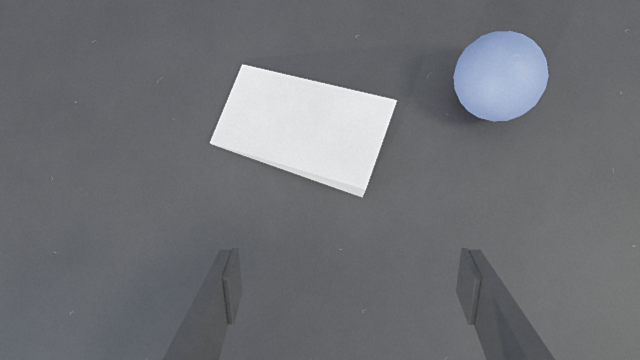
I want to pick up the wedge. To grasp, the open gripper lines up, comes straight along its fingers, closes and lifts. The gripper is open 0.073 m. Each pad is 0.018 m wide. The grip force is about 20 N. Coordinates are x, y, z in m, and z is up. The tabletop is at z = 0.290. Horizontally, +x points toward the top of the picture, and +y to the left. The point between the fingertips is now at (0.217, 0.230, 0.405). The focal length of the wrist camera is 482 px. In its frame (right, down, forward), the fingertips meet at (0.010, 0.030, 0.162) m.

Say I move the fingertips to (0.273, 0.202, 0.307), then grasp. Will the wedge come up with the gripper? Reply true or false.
false

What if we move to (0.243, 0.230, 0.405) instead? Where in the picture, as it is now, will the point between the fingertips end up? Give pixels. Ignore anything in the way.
(348, 191)

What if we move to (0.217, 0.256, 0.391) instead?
(276, 269)
